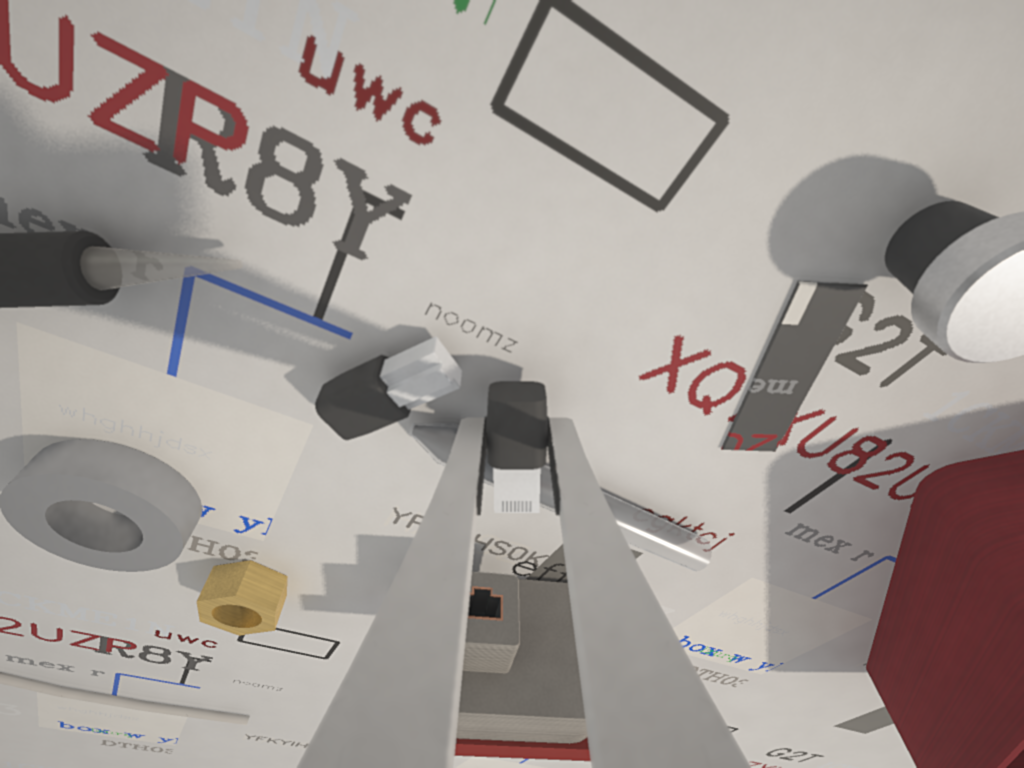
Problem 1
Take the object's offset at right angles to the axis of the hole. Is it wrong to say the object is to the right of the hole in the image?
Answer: No
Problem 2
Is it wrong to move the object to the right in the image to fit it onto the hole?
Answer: Yes
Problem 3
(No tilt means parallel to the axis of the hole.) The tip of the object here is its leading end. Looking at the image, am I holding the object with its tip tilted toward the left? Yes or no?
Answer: No
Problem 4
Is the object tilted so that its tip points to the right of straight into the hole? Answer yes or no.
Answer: yes
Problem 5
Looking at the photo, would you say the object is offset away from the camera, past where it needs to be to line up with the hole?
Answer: Yes
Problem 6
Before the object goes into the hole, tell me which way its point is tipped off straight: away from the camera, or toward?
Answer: Toward
